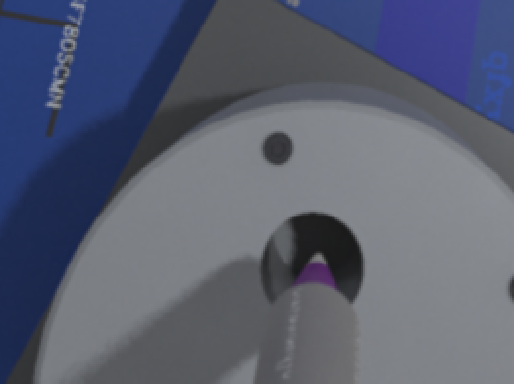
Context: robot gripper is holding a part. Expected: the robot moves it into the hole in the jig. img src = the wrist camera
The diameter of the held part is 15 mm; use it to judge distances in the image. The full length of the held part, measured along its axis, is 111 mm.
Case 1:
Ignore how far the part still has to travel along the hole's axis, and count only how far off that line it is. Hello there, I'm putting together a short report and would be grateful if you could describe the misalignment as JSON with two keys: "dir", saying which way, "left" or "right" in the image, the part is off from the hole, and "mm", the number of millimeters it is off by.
{"dir": "right", "mm": 1.1}
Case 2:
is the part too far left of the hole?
no
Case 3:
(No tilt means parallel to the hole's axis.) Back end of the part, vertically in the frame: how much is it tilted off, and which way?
11°, down
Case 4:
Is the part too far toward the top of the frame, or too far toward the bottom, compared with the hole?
Too far toward the top
